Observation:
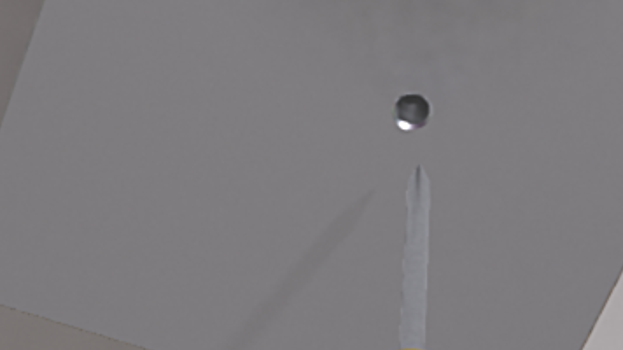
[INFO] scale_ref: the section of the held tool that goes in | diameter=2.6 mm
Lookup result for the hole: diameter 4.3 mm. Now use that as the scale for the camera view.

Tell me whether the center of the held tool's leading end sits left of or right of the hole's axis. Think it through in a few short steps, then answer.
Tip at [419, 165], hole at [412, 111]
Gap along the axis ≈ 6.8 mm
Pushed straight in, it lands at [420, 136]
Its miss has a component of 9.9 px right
Scale that way ≈ 8.24 px/mm
Offset = 9.9 / 8.24 = 1.2 mm
Answer: right
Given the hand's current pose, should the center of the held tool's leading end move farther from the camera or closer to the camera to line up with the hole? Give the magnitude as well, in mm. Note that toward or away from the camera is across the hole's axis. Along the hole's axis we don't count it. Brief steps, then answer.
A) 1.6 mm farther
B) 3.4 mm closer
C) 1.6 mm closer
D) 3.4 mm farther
Tip at [419, 165], hole at [412, 111]
Gap along the axis ≈ 6.8 mm
Pushed straight in, it lands at [420, 136]
Its miss has a component of 24.5 px farther from the camera
Scale that way ≈ 7.12 px/mm
Offset = 24.5 / 7.12 = 3.4 mm
Answer: B
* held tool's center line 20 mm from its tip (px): [415, 262]
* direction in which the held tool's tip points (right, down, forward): [-0.05, -0.43, 0.90]
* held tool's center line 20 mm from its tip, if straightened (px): [415, 262]
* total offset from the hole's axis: 3.6 mm
